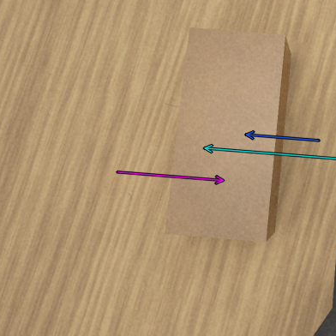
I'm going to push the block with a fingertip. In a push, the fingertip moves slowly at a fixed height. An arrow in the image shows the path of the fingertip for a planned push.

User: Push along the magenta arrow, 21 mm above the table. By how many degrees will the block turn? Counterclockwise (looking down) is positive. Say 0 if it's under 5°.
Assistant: 29
